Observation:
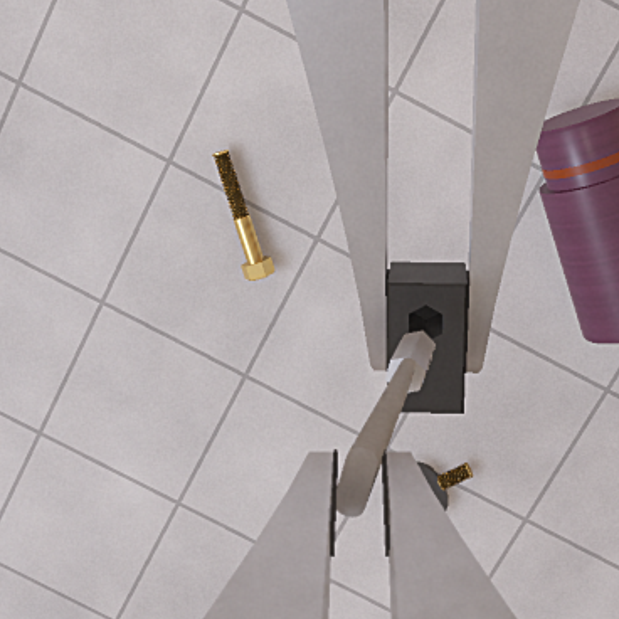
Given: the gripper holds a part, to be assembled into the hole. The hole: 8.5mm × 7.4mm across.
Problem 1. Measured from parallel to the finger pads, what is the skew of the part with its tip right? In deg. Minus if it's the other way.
+9.7

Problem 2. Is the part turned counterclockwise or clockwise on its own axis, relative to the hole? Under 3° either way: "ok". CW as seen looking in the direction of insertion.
clockwise

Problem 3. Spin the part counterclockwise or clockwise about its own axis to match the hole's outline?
counterclockwise

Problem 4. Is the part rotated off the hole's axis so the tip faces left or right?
right

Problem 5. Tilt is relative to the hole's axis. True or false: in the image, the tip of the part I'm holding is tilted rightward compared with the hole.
True

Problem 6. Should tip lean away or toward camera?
toward

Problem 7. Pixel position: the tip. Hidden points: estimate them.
(417, 347)

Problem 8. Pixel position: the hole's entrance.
(425, 323)

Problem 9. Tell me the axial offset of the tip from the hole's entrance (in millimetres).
14.5 mm

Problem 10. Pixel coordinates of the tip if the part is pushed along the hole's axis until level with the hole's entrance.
(418, 326)

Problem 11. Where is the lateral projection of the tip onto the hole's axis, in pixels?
(425, 345)
